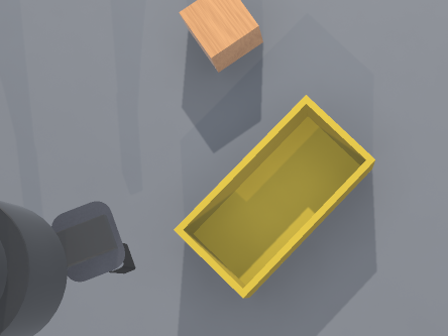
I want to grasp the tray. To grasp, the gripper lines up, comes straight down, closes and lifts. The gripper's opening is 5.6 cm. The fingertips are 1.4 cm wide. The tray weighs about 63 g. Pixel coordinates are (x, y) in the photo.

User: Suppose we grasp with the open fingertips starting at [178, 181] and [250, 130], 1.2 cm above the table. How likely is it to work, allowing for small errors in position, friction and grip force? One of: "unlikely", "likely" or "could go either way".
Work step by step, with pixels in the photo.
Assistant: Way in: clear.
Between the pads: nothing. They close 0.8 cm to the side of it.
Answer: unlikely
